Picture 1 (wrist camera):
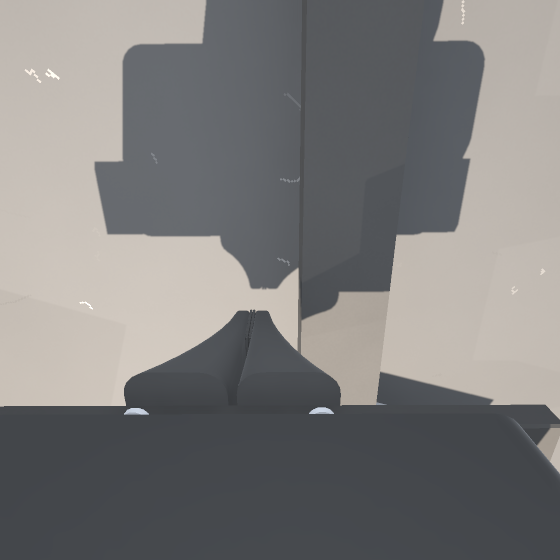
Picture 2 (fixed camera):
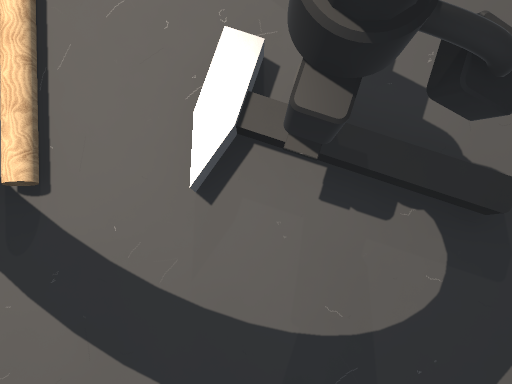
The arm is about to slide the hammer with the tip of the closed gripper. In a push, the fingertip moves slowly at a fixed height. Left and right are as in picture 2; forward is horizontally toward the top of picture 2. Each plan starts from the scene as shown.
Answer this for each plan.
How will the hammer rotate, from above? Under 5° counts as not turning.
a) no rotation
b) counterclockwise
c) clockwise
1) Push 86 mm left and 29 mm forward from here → b
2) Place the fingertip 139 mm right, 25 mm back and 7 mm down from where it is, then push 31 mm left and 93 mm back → c
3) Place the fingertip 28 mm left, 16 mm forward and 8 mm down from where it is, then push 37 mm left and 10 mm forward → b
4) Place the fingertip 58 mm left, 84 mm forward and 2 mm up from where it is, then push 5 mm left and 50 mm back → a
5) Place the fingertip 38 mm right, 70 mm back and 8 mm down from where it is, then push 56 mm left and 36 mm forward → b
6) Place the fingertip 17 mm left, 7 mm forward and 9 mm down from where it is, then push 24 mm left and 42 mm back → c
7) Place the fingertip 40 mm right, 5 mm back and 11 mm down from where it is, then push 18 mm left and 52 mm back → c
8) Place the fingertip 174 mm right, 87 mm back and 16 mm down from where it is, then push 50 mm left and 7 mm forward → a
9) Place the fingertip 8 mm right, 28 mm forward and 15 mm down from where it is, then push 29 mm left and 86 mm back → c
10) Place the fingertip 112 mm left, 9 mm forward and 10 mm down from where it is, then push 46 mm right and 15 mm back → a
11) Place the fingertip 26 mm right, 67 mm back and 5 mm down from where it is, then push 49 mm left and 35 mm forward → b
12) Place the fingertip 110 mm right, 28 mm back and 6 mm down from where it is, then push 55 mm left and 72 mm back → c
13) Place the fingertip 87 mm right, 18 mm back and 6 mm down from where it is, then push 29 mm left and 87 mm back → c
